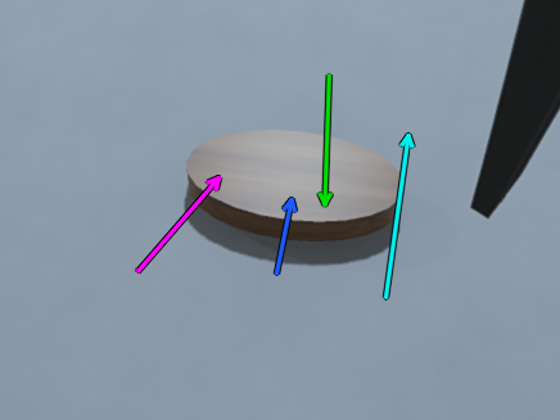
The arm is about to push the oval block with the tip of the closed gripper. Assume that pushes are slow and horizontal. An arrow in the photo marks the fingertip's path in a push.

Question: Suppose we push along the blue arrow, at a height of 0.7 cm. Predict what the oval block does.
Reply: It slides along with almost no turn.
